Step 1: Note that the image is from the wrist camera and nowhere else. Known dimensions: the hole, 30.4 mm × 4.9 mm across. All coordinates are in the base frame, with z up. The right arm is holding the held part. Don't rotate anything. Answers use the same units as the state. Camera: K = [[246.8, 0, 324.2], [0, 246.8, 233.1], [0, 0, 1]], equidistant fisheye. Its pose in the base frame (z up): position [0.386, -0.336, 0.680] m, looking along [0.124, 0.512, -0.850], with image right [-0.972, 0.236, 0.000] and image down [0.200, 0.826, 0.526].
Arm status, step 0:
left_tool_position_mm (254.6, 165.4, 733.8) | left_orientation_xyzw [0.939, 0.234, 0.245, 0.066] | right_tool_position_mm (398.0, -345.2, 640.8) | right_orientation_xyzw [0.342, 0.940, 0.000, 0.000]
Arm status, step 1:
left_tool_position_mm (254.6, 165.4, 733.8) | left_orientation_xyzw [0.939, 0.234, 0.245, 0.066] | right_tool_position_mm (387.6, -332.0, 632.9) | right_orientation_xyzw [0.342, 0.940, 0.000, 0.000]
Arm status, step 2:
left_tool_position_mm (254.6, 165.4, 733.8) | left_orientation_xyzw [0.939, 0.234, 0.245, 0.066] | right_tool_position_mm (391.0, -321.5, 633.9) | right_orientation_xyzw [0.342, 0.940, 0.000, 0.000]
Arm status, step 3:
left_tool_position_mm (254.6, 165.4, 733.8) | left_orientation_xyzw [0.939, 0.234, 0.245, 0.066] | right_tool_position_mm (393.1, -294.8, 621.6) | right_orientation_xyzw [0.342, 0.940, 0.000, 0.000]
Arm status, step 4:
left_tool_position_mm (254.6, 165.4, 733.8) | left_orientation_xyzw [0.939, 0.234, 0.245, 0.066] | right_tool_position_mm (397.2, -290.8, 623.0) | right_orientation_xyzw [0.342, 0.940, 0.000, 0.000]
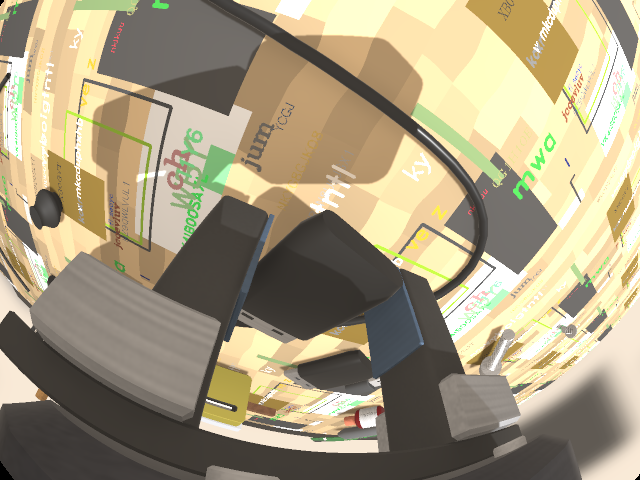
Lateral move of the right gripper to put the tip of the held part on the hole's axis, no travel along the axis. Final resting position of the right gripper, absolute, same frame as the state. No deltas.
(400.3, -293.4, 631.8)

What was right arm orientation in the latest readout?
[0.342, 0.940, 0.000, 0.000]
